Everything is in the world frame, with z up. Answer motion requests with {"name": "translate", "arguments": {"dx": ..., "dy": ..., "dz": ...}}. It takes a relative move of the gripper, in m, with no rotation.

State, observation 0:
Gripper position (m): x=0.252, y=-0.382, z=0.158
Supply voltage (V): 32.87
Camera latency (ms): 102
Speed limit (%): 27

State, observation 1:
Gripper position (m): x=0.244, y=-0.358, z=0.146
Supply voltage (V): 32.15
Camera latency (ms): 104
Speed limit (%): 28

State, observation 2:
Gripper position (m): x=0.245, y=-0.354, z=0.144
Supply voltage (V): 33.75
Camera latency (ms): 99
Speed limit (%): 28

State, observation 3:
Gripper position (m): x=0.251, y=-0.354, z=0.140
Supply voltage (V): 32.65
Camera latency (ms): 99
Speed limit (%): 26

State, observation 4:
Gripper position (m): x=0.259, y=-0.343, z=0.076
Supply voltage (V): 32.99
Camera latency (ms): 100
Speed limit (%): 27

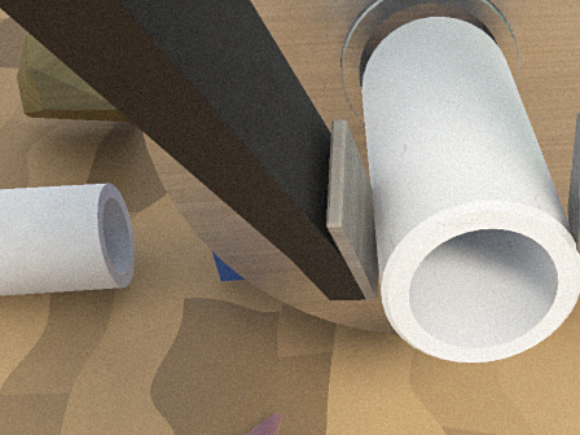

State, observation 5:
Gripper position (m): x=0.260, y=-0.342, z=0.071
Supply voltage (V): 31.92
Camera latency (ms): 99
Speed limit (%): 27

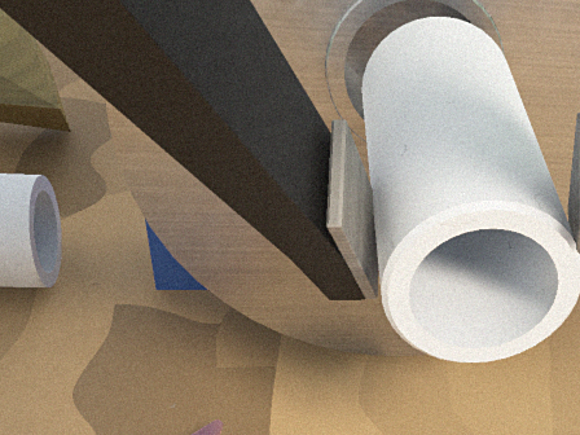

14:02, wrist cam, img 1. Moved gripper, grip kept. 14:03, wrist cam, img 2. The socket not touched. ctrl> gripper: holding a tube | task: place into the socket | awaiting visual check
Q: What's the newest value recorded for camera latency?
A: 99 ms
